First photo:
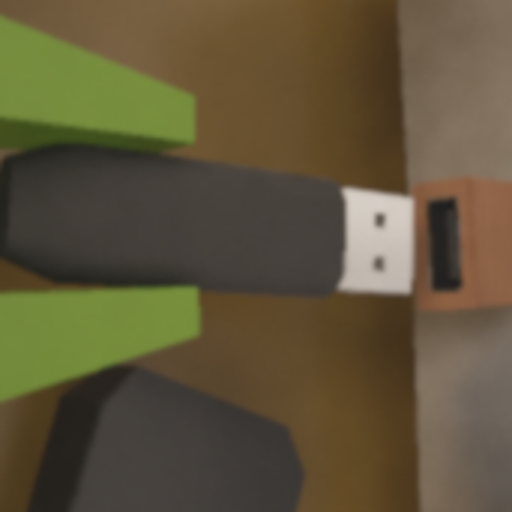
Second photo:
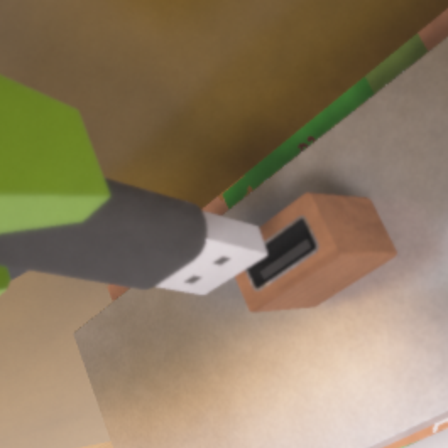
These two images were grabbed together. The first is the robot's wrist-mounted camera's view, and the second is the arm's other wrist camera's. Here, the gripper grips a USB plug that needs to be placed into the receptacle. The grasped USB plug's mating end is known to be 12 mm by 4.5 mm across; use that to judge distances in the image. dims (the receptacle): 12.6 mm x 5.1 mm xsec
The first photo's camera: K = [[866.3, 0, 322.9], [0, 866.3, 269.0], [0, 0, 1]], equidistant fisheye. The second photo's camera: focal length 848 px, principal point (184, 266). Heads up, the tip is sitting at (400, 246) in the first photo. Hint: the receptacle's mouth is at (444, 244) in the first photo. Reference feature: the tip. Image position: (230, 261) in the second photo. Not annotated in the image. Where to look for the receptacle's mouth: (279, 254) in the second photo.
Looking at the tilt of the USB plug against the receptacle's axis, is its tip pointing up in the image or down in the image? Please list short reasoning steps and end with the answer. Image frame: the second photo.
Tip at (230, 261)
20 mm back along its center line: (121, 236)
If it were straight, that would be at (119, 263)
The difference has a component of 26.7 px up in the image
At about 8.49 px/mm, that's 26.7 / 8.49 = 3.1 mm
Its tail end leans asin(3.1 / 20) = 9° that way, so its tip points down in the image
So: down
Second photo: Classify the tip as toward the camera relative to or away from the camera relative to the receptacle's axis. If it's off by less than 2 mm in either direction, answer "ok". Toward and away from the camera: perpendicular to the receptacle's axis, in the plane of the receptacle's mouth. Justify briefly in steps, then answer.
The second photo: tip at (230, 261), receptacle at (279, 254)
The first photo: tip at (400, 246), receptacle at (444, 244)
Let g be the gap along the axis, d the offset away from the second photo's camera, and s the offset downward in the second photo
s ≈ 0.9 mm
In the second photo it looks 6.5 mm out along the axis: 0.61 g + 0.79 d = 6.5
In the first photo it looks 0.3 mm across the axis (down is positive): 0.91 d + 0.42 s = 0.3
Solving: g = 10.8 mm, d = -0.1 mm
So: ok
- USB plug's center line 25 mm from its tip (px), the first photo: (235, 229)
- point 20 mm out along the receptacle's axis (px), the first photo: (347, 243)
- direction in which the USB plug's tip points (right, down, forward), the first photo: [0.78, 0.06, 0.62]
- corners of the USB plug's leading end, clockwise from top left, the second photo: (195, 267), (258, 225), (268, 255), (203, 296)
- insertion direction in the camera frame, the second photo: [0.69, -0.01, 0.72]
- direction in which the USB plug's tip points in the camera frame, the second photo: [0.68, 0.14, 0.72]
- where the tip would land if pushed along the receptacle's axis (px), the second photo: (279, 260)
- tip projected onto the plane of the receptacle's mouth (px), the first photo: (449, 246)
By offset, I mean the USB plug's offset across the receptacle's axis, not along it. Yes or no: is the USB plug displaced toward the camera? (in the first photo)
Yes
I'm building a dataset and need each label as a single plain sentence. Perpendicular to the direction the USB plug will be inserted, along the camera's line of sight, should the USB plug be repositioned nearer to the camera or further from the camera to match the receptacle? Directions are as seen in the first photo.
It should be repositioned further from the camera.
